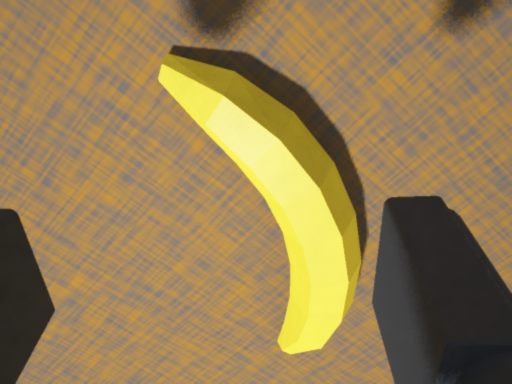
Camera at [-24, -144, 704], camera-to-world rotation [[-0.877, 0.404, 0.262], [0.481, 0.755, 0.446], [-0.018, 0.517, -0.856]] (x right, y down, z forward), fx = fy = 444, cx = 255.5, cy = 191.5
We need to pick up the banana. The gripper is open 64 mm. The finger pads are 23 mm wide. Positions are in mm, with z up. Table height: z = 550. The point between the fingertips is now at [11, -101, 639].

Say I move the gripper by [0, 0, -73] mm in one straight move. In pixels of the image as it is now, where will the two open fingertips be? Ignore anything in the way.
[134, 119] and [328, 112]

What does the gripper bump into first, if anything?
Nothing
